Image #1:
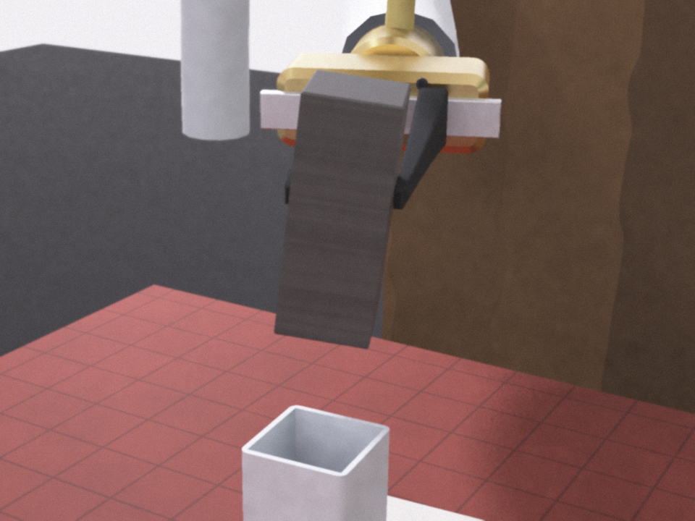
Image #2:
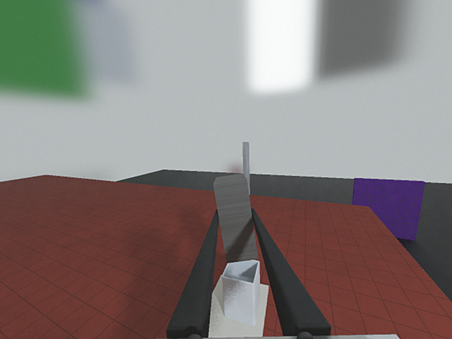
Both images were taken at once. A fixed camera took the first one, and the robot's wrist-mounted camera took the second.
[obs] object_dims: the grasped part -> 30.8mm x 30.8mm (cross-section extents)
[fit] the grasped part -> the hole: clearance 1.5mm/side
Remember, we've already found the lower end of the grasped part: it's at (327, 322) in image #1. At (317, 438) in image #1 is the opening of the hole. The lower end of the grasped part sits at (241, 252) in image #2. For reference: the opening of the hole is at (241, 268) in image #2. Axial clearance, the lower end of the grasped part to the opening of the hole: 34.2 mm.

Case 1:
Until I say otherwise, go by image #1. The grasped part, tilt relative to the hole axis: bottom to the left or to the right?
left

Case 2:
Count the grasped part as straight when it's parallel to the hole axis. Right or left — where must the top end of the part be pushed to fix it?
It must be pushed to the left.

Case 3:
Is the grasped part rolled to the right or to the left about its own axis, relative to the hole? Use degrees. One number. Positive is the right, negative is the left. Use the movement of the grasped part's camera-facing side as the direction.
18.6

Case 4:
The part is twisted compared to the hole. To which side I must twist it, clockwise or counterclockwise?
Clockwise

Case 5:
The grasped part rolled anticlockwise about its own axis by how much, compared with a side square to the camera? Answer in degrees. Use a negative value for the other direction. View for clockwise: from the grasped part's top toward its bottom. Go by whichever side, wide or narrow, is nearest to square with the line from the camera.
-4.6

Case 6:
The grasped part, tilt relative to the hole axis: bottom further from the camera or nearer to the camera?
further

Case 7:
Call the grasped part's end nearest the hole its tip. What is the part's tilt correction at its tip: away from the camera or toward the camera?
The tip needs 3.2° toward the camera.

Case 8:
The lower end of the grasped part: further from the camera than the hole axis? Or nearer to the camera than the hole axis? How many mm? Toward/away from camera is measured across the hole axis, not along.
further, 17 mm

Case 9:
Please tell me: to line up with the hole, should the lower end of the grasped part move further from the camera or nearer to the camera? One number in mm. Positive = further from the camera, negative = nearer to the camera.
-17
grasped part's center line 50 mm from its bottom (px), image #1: (346, 180)
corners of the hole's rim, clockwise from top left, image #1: (246, 449), (295, 407), (384, 428), (341, 473)
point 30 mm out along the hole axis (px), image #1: (317, 354)
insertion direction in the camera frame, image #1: [-0.01, 0.94, 0.34]
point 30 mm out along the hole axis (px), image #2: (241, 245)
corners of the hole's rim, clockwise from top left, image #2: (232, 256), (258, 261), (253, 283), (223, 276)
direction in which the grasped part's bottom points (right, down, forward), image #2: [0.16, 0.98, 0.14]
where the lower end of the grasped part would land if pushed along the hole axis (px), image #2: (242, 280)
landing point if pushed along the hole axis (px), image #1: (326, 415)
